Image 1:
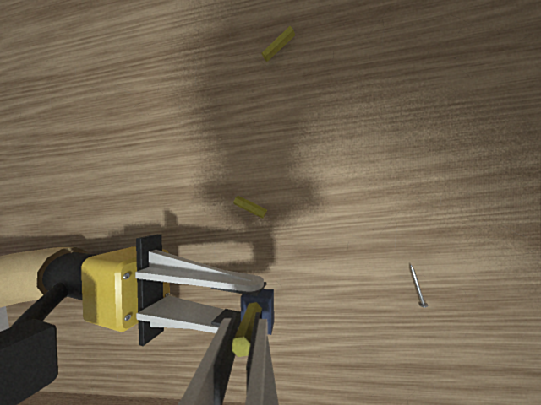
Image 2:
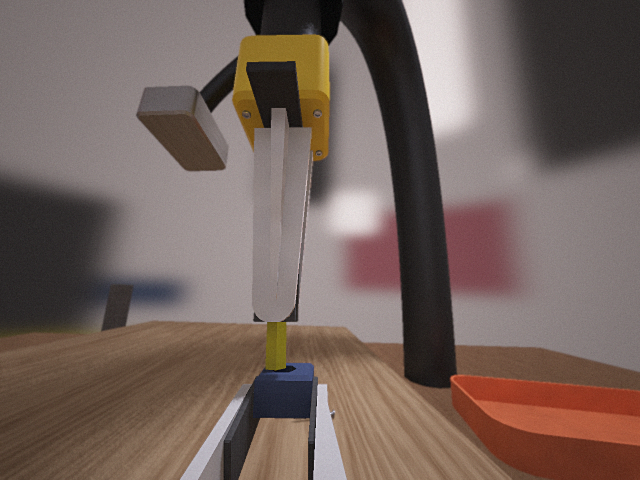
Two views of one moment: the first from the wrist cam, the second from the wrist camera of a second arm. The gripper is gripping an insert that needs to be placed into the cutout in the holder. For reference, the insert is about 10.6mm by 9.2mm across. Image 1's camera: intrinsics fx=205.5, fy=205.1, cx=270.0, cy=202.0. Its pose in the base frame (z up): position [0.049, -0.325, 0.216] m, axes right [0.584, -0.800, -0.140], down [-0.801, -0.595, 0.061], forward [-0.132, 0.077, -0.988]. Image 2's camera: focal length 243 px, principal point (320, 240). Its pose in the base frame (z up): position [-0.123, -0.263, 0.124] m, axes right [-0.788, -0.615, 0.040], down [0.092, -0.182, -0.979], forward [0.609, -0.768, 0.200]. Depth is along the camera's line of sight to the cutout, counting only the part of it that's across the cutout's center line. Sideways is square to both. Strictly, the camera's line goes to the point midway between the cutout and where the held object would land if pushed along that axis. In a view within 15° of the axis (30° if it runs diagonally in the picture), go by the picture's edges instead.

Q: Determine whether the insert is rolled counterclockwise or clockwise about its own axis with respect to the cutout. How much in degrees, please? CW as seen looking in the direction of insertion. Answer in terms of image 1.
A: 17° clockwise
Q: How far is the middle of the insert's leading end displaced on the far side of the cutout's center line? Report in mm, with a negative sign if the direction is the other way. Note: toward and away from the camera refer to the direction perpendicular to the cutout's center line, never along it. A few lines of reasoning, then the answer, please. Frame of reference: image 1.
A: Image 1: tip at (254, 309), cutout at (254, 315)
Image 2: tip at (275, 367), cutout at (283, 368)
Let g be the gap along the axis, d the offset away from image 1's camera, and s the offset to the right in image 1
s ≈ -1.3 mm
In image 1 it looks -2.8 mm out along the axis: 0.54 g + 0.84 d + 0.01 s = -2.8
In image 2 it looks 0.8 mm out along the axis: 0.96 g - 0.14 d + 0.24 s = 0.8
Solving: g = 0.6 mm, d = -3.7 mm
Final answer: -3.7
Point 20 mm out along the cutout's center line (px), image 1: (246, 335)
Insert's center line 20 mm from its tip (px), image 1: (247, 328)
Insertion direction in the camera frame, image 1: [0.14, -0.02, 0.99]
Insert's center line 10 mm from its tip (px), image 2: (276, 344)
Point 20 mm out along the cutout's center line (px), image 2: (285, 323)
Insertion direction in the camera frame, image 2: [0.00, 0.98, -0.20]
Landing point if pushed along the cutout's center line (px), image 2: (275, 368)
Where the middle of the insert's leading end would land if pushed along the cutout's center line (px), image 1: (254, 309)
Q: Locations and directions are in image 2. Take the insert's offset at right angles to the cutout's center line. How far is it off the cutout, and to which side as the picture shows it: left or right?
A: 3.8 mm to the left
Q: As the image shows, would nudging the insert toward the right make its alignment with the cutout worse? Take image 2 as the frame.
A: No
